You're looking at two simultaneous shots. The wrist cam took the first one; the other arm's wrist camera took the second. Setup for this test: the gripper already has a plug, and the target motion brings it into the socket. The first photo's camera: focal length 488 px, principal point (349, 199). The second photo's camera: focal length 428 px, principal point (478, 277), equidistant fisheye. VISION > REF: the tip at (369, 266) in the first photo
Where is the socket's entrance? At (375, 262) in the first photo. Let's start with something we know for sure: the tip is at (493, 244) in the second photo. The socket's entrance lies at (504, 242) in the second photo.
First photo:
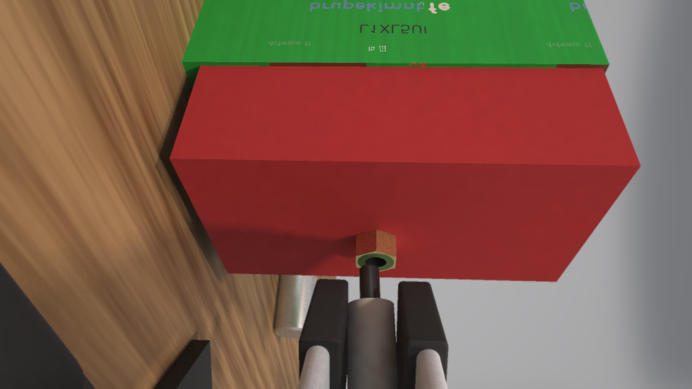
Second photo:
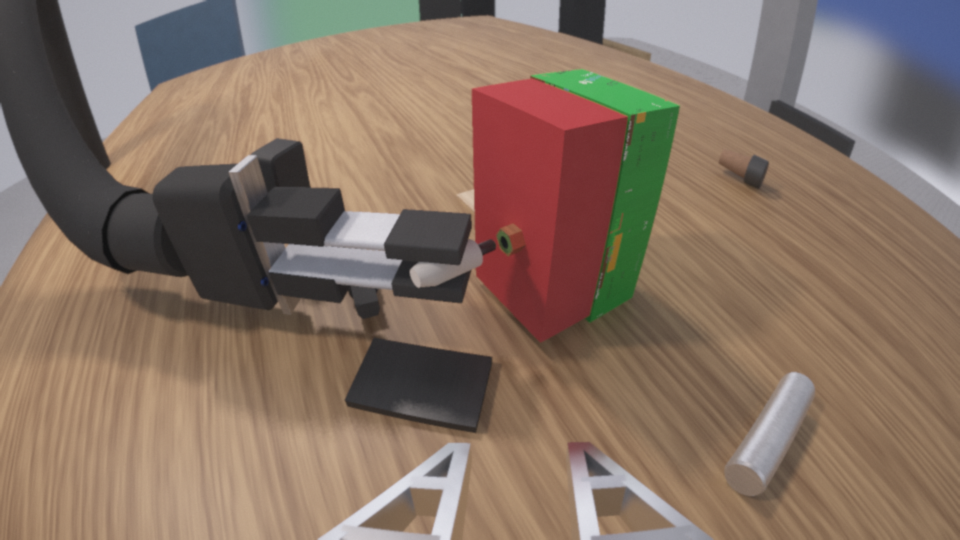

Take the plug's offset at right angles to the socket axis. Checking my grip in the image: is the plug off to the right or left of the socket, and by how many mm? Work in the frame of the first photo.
Left, 2 mm
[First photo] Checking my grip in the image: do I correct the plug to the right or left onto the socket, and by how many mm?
Right, 2 mm
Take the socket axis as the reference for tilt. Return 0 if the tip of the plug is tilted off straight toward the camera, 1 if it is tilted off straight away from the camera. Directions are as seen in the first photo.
0
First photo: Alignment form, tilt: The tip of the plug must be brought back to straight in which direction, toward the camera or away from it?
The tip must be brought back 5° away from the camera.
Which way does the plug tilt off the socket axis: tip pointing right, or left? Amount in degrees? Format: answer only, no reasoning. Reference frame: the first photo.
3 deg left
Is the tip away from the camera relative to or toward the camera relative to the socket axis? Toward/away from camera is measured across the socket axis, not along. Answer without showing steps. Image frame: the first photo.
Toward
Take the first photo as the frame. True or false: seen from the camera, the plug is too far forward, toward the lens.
True
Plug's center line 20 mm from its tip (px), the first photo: (371, 339)
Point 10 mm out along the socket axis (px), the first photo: (375, 294)
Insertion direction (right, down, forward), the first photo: [0.04, -0.82, 0.58]
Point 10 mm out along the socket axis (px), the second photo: (485, 250)
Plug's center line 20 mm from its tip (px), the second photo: (456, 260)
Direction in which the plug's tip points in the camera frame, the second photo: [0.80, -0.37, 0.48]
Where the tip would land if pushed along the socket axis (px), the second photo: (499, 241)
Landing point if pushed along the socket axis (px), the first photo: (369, 256)
